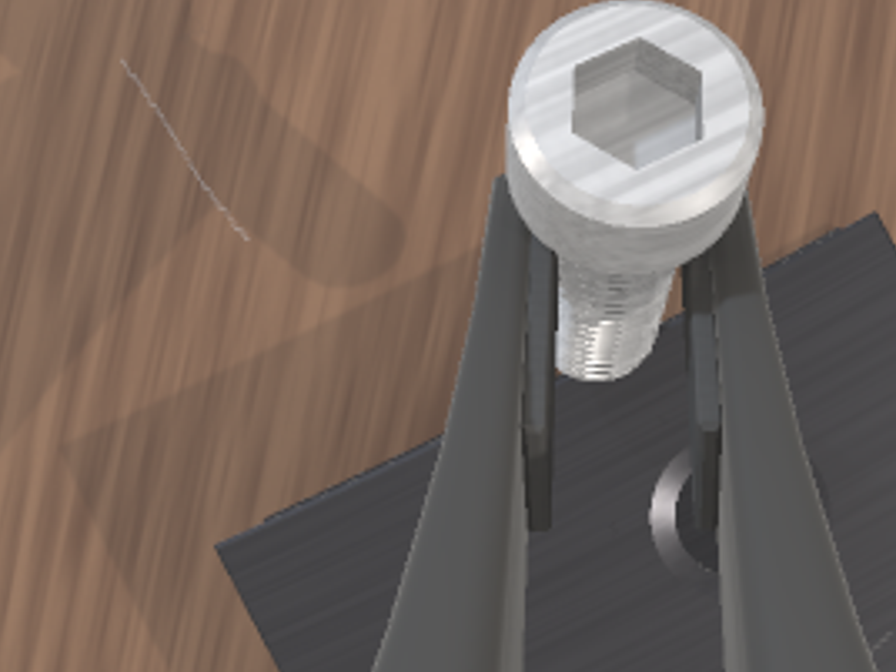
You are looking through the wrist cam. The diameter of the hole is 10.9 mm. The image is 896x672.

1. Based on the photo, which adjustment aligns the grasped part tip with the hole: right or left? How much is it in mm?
right, 12.0 mm

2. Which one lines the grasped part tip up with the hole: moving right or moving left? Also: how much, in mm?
right, 12.0 mm

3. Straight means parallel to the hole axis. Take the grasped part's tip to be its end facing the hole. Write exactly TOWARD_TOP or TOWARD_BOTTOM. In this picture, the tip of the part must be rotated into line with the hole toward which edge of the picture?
TOWARD_TOP

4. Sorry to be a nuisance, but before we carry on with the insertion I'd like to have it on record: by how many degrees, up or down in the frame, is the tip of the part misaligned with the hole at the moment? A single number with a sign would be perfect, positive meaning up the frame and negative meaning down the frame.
-19°

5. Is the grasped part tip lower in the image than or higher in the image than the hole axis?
higher

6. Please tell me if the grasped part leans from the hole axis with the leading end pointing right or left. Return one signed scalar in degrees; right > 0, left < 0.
-3

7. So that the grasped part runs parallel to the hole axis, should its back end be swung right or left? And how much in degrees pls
left, 3°
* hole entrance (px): [741, 515]
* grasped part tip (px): [595, 327]
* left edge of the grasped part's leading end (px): [535, 325]
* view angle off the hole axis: 8°
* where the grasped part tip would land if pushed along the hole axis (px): [594, 327]
